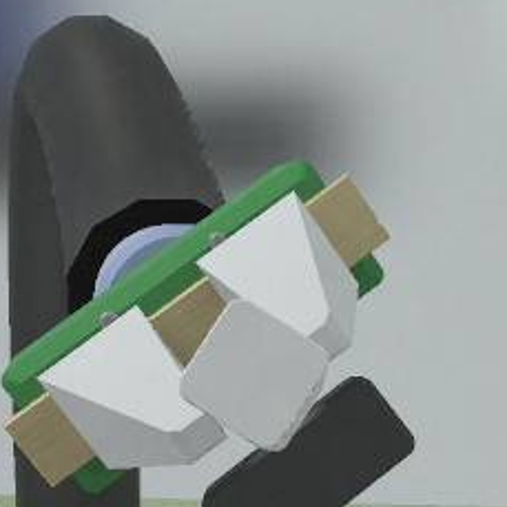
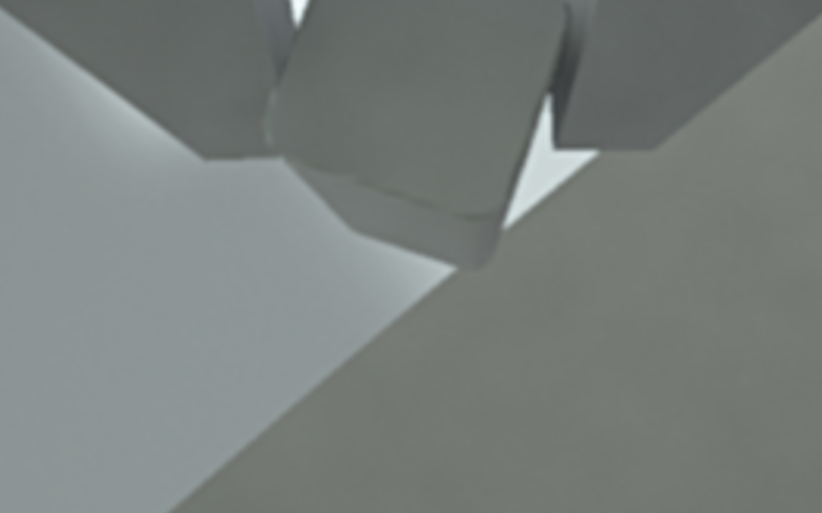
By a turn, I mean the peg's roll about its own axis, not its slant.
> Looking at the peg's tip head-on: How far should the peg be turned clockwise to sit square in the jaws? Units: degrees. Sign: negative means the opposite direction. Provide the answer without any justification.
21
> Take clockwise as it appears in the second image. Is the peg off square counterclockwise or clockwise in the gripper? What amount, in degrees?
21 degrees clockwise
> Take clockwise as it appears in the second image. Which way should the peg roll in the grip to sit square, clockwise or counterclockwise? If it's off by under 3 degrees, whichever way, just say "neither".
Counterclockwise
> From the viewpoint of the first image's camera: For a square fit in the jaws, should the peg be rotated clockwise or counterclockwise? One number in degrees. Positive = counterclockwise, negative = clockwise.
-21
